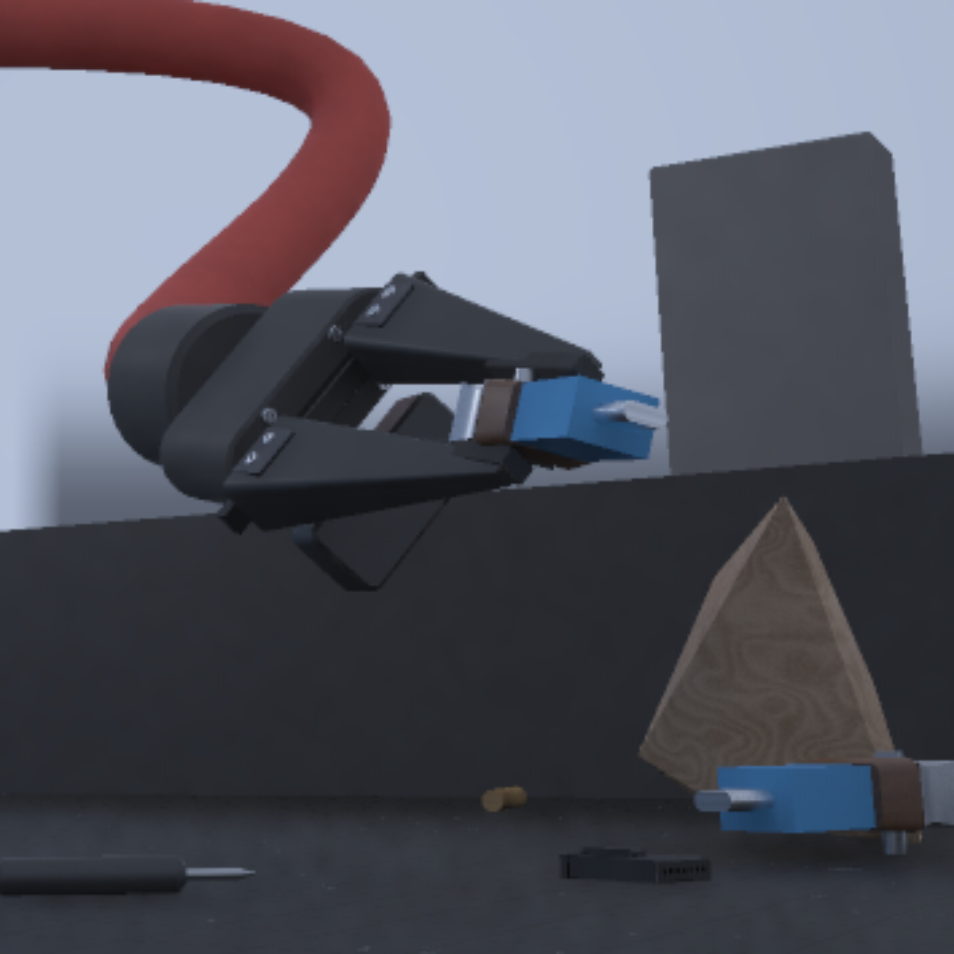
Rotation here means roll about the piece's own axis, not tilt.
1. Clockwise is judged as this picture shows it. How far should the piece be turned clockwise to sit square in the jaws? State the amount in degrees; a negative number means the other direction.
+27
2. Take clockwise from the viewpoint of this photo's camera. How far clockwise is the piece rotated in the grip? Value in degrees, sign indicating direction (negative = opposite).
-27
